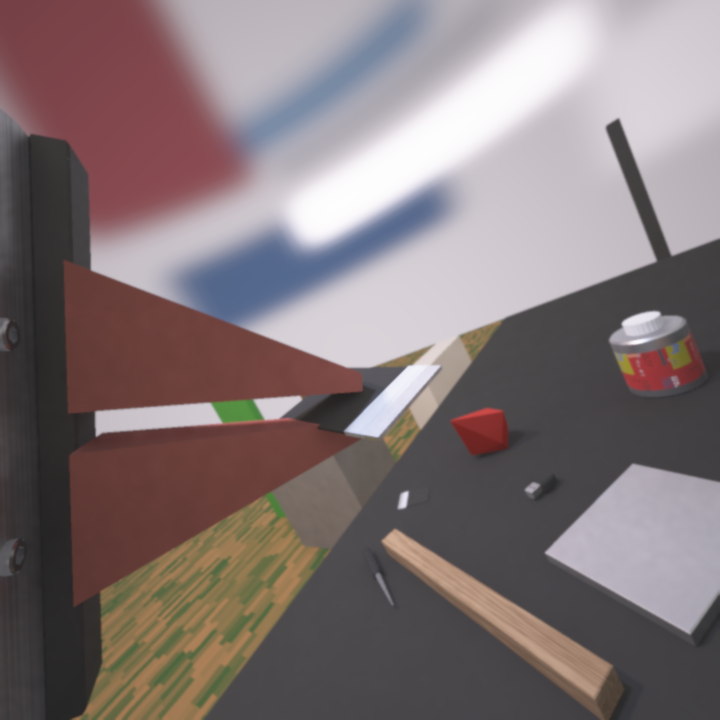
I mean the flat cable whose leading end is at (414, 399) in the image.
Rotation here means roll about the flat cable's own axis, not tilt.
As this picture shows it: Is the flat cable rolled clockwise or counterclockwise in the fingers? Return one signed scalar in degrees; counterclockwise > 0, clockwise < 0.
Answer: 29
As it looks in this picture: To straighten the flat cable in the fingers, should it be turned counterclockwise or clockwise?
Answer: Clockwise
